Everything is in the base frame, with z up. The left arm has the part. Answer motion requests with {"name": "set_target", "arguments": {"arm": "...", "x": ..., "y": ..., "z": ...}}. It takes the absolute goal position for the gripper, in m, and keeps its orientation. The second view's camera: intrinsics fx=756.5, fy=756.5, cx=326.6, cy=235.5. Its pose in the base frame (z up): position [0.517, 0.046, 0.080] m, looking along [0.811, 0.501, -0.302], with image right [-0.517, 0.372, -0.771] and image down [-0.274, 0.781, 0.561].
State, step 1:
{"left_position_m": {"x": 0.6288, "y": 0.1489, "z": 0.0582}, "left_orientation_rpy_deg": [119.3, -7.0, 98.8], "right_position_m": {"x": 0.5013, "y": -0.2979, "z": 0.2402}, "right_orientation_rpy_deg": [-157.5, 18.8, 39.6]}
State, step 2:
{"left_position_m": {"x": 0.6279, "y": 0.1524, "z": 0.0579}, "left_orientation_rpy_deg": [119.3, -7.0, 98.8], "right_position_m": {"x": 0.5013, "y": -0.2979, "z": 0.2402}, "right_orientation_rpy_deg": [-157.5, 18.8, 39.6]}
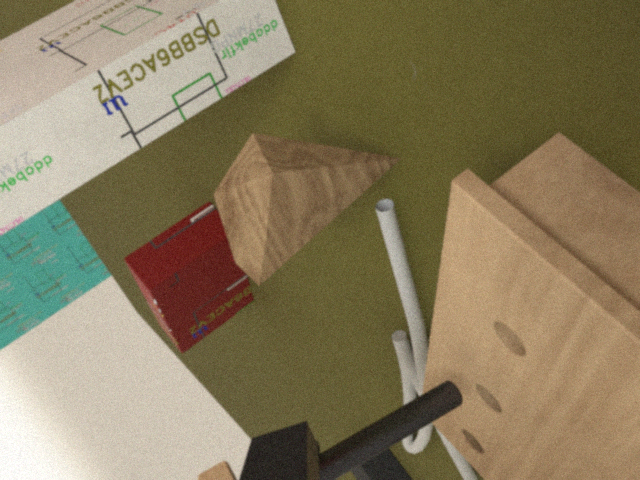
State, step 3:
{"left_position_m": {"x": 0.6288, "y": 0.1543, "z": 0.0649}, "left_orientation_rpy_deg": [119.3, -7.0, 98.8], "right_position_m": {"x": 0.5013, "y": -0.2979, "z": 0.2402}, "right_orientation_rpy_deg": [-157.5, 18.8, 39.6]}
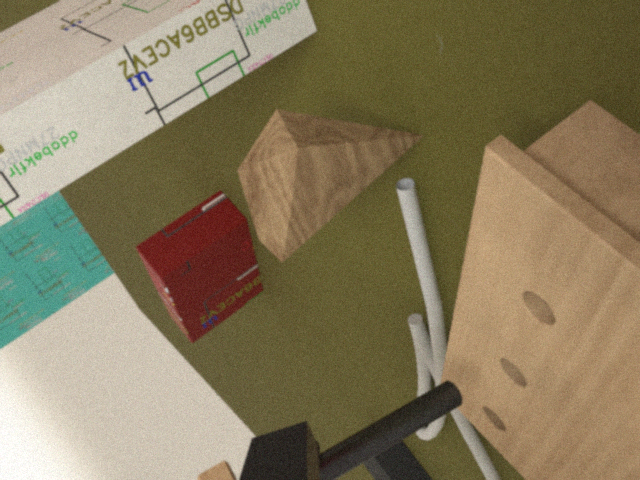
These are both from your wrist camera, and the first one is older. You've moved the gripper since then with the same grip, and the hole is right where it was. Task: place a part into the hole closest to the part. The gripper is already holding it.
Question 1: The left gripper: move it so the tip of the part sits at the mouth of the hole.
{"name": "set_target", "arguments": {"arm": "left", "x": 0.6244, "y": 0.1562, "z": 0.0538}}
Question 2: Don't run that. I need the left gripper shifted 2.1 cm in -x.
{"name": "set_target", "arguments": {"arm": "left", "x": 0.6078, "y": 0.1543, "z": 0.0649}}
